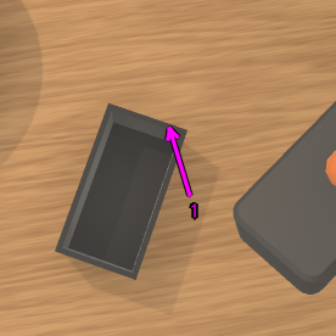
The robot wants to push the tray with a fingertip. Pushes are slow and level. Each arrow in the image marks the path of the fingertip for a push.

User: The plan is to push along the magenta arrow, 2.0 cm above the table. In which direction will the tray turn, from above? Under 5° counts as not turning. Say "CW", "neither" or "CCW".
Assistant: CCW

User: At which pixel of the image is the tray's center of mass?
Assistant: (122, 193)

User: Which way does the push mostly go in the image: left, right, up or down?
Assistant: up
